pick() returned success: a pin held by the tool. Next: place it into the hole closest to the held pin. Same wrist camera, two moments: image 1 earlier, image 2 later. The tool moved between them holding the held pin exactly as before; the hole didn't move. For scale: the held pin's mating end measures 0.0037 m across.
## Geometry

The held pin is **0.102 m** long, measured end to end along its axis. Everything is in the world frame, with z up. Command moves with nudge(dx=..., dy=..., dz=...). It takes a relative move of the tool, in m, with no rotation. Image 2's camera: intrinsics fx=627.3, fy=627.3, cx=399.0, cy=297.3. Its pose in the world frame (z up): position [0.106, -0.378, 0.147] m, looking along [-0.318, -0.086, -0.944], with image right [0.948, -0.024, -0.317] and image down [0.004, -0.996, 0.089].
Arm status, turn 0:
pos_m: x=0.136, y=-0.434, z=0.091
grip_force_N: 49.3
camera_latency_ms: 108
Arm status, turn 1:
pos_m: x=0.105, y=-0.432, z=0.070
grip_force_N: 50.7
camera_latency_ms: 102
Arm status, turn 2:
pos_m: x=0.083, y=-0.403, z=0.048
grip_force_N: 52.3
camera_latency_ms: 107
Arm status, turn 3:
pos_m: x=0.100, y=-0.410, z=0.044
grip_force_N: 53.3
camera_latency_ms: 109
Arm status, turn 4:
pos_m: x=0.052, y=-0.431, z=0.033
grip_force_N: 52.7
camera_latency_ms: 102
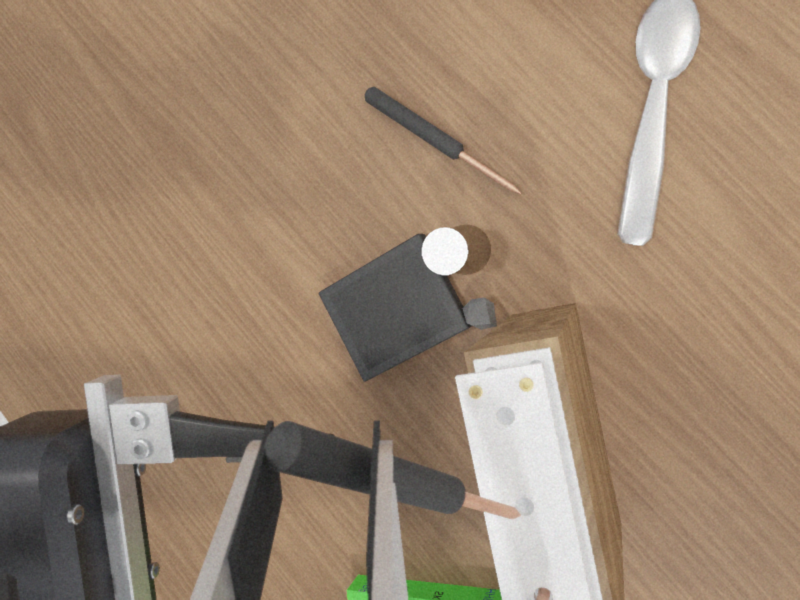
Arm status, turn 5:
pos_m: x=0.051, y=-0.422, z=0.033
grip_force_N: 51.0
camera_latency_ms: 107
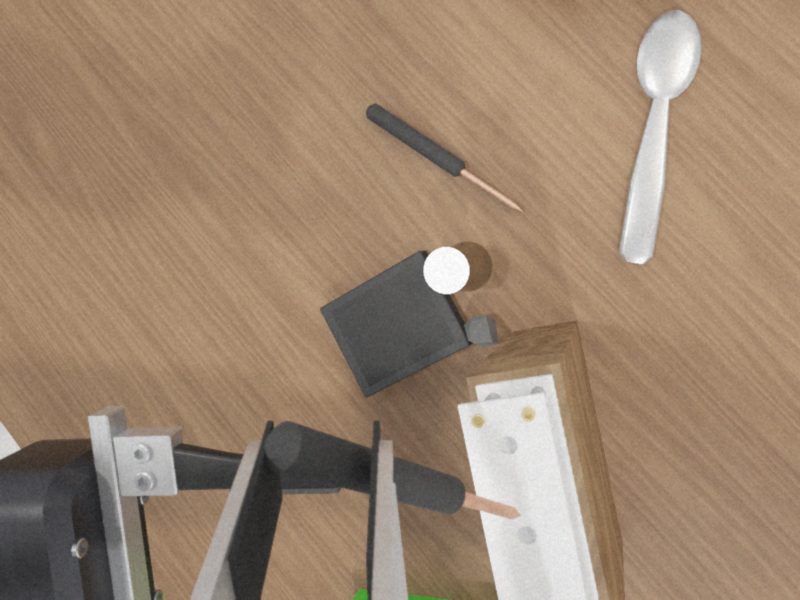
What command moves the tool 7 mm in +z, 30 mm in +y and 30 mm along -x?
nudge(dx=-0.030, dy=0.030, dz=0.007)
